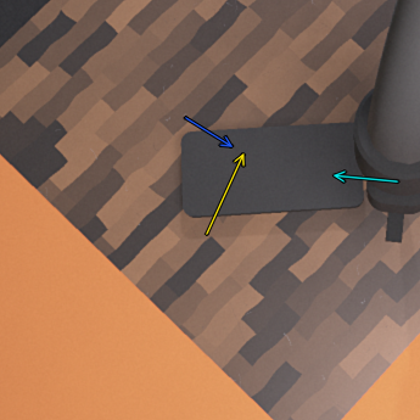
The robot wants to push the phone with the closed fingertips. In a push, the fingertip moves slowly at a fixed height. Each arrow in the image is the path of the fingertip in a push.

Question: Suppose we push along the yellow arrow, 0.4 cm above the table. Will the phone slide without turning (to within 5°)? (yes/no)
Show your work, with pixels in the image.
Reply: The push goes from (206, 234) to (243, 154).
In the image, it goes mostly up.
The center of mass is at (272, 169).
The push's line passes left of the center of mass.
Pushing up, left of the center of mass, turns it clockwise.
Answer: no
